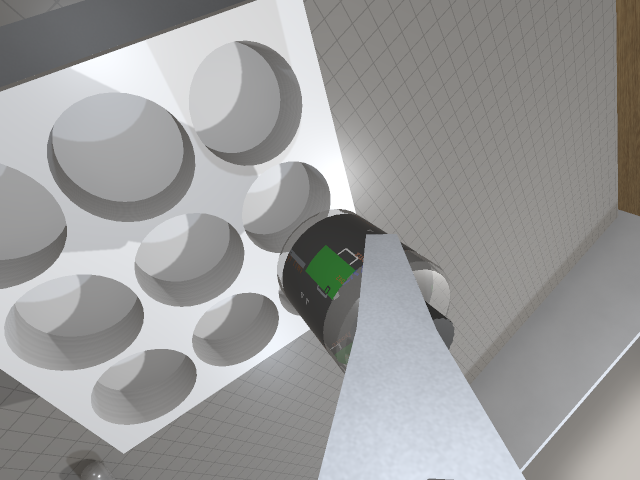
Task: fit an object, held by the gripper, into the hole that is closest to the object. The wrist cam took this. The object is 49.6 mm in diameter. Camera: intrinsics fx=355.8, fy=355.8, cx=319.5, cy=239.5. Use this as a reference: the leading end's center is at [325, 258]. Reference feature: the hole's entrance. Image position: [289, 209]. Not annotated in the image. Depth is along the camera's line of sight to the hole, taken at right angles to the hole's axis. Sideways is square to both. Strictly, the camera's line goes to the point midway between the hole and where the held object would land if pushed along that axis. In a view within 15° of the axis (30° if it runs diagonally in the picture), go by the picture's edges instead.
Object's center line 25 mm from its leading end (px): [355, 285]
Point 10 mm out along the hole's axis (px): [297, 216]
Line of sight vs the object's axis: 42°
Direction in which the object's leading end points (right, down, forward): [-0.48, -0.41, 0.78]
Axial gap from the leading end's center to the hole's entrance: 43 mm
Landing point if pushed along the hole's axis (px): [285, 222]

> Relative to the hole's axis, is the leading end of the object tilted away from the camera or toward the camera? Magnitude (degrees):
Away, 2°
